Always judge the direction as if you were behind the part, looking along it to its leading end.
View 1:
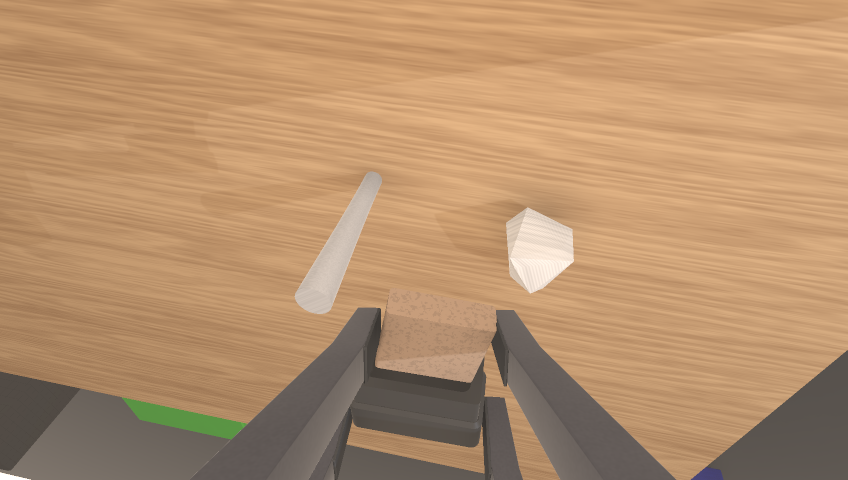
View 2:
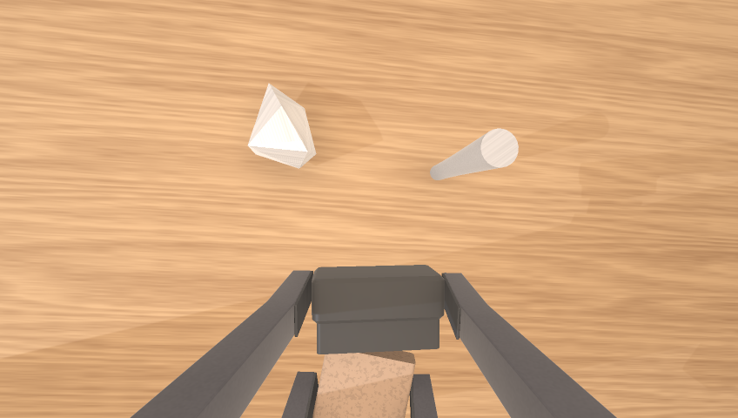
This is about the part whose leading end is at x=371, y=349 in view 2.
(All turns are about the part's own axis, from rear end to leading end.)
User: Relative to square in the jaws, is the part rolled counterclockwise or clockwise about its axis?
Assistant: Clockwise

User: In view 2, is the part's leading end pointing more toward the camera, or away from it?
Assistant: Toward

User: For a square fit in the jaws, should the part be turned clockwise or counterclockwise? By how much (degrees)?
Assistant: Counterclockwise, 2.0°
